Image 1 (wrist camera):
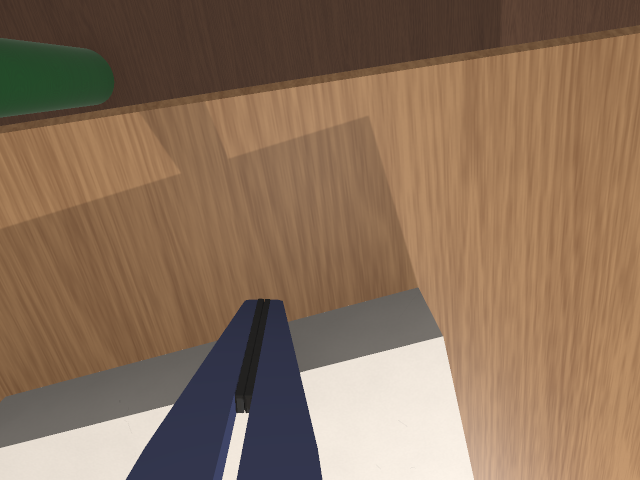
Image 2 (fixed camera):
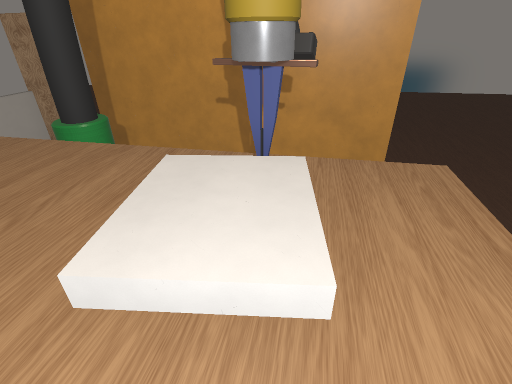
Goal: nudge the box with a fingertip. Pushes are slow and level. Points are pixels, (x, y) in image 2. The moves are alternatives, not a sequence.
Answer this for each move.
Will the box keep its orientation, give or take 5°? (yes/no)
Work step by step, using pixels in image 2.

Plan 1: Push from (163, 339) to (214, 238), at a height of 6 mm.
Center of mass: (222, 210)
Looking along the push, its line passes 2 mm right of the center of mass.
That leaves almost no lever to turn it.
Answer: yes

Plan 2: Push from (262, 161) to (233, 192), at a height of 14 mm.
Center of mass: (222, 210)
Looking along the push, its line passes 4 mm right of the center of mass.
That leaves almost no lever to turn it.
Answer: yes

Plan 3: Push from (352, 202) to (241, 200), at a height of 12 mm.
Center of mass: (222, 210)
Looking along the push, its line passes 22 mm right of the center of mass.
Pushing on the right turns it counterclockwise.
Answer: no

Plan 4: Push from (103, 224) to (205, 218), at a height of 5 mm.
Center of mass: (222, 210)
Looking along the push, its line passes 2 mm left of the center of mass.
That leaves almost no lever to turn it.
Answer: yes

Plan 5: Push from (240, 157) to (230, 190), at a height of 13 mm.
Center of mass: (222, 210)
Looking along the push, its line passes 2 mm left of the center of mass.
That leaves almost no lever to turn it.
Answer: yes

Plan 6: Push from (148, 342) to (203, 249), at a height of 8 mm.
Center of mass: (222, 210)
The line of the push goes through the center of mass.
That leaves almost no lever to turn it.
Answer: yes
